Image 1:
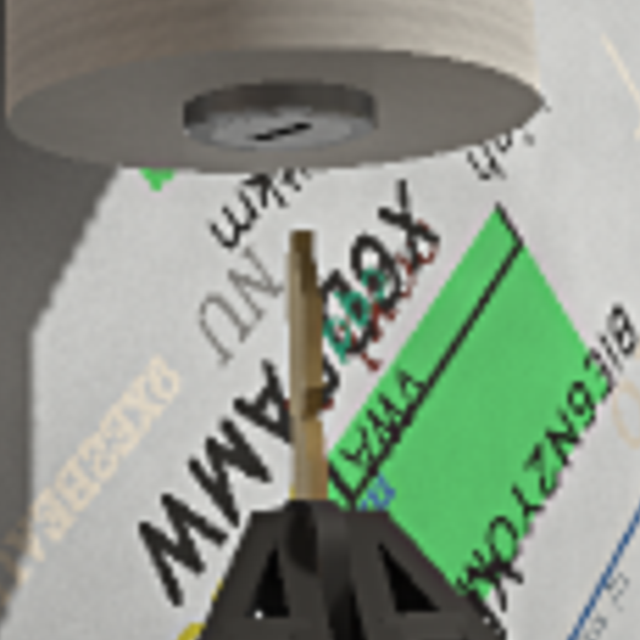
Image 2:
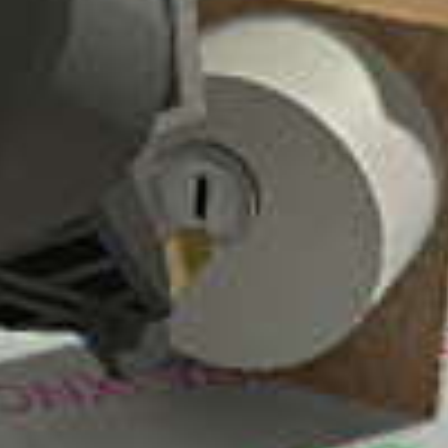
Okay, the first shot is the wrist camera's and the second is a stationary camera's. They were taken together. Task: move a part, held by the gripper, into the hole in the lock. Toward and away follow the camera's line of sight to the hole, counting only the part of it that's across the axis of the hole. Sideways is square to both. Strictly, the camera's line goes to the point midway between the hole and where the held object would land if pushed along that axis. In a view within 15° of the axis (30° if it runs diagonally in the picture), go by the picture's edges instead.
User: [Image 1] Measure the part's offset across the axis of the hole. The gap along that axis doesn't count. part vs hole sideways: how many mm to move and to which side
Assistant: 2 mm, left

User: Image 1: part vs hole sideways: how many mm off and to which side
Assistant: 2 mm, right

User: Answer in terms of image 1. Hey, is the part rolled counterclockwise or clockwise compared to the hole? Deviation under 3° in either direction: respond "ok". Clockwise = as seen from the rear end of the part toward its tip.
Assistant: Counterclockwise

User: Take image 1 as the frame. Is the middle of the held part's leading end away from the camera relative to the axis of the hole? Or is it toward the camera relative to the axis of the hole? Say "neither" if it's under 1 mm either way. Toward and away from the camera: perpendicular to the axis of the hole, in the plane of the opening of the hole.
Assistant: Away

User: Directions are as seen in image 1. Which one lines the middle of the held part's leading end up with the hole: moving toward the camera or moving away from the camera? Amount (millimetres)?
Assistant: Toward, 4 mm
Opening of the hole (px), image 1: (281, 132)
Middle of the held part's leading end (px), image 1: (301, 232)
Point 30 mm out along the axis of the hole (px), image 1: (289, 445)
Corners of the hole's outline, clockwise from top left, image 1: (246, 138), (300, 122), (317, 125), (262, 140)
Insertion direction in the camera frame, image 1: [0.00, -0.99, 0.12]
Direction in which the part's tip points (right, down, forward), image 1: [-0.01, -0.99, 0.13]
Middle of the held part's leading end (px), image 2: (203, 231)
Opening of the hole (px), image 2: (201, 197)
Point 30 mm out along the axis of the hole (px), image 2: (135, 264)
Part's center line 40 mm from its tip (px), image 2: (111, 322)
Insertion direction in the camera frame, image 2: [0.55, -0.33, 0.77]
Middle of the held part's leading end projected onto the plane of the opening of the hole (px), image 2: (222, 211)
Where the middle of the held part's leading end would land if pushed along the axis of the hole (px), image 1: (298, 140)

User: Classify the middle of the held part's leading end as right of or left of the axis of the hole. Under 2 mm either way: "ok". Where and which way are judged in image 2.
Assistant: Right

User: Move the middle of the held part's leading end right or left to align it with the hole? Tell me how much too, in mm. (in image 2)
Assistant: Left, 4 mm
